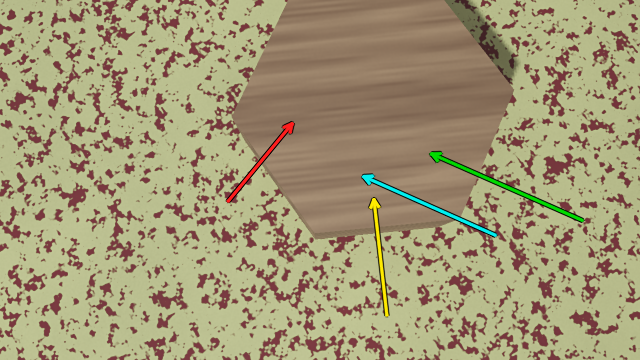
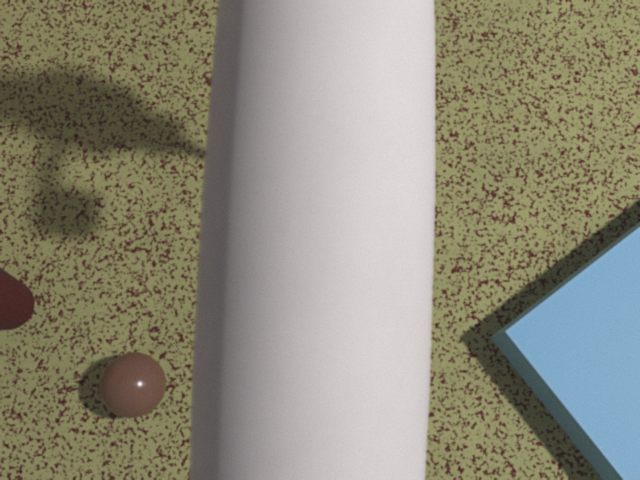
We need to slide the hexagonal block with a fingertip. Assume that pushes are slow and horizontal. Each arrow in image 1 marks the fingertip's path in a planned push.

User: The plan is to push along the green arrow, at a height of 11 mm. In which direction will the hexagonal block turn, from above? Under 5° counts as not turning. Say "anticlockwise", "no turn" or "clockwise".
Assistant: no turn
